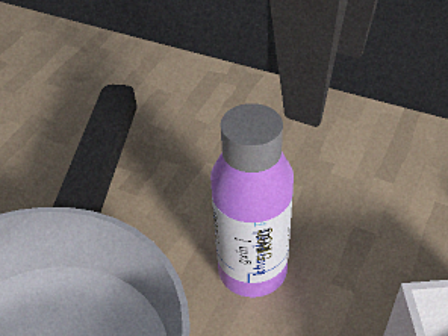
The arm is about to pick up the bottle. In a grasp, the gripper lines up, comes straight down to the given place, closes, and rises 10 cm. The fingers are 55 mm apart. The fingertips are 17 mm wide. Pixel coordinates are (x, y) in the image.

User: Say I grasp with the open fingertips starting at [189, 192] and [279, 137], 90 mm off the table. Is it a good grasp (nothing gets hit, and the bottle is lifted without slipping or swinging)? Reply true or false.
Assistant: true
